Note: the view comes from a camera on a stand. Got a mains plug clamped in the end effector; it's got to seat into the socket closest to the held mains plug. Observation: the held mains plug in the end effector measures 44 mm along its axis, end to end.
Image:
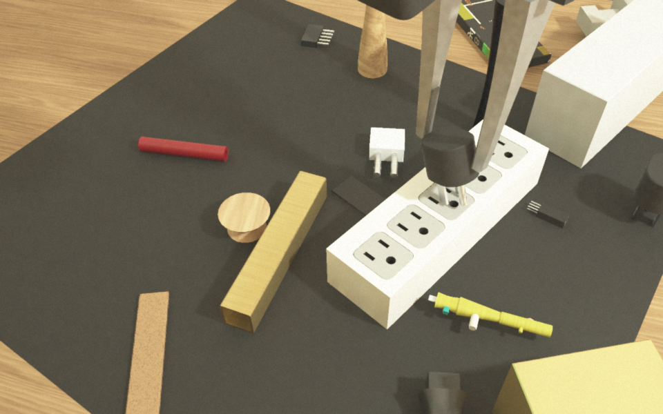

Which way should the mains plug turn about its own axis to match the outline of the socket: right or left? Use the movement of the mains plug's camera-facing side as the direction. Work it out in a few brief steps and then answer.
Across its bottom, its midline runs from (448, 206) to (466, 196)
Matched to the socket, that would run from (450, 207) to (464, 195)
So it's rolled about 12° left
Answer: Right
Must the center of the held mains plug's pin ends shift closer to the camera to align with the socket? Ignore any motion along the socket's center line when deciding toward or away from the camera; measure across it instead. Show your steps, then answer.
Bottom at (457, 201), socket at (446, 199)
Gap along the axis ≈ 3.3 mm
Pushed straight in, it lands at (457, 205)
Its miss has a component of 4.0 px closer to the camera
Scale that way ≈ 1.18 px/mm
Offset = 4.0 / 1.18 = 3.4 mm
Answer: No
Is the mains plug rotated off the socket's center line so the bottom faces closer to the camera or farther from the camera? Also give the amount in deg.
15° closer
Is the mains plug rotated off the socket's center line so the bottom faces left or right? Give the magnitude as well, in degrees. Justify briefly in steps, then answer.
Bottom at (457, 201)
30 mm back along its center line: (450, 158)
If it were straight, that would be at (464, 166)
The difference has a component of 15.8 px left
At about 1.74 px/mm, that's 15.8 / 1.74 = 9.1 mm
Its top leans asin(9.1 / 30) = 18° that way, so its bottom points right
Answer: 18° right
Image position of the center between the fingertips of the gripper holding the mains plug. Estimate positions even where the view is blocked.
(449, 152)
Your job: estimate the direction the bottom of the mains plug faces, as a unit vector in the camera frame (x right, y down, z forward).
[0.24, 0.84, 0.48]
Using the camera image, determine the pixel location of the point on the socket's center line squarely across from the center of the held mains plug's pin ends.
(447, 195)
